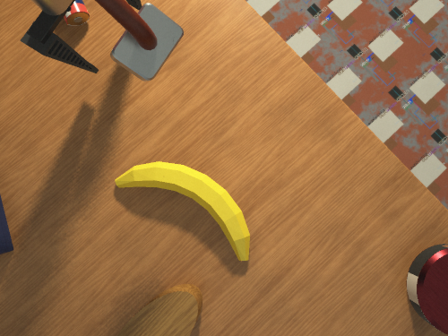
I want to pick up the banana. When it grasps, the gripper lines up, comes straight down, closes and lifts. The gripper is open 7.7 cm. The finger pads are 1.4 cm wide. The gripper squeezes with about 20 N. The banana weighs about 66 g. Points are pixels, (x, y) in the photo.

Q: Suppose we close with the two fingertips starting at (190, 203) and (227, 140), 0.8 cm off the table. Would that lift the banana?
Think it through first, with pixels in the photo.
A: Way in: clear.
The fingers overlap it by 1.7 cm from their tips.
Width at the pads: 2.8 cm
Once gripped, the pads press on it head-on.
Weight: about 66 g
Center of mass: (194, 195), 1.0 cm horizontally from the middle of where it's gripped
The pads can hold that.
Answer: Yes
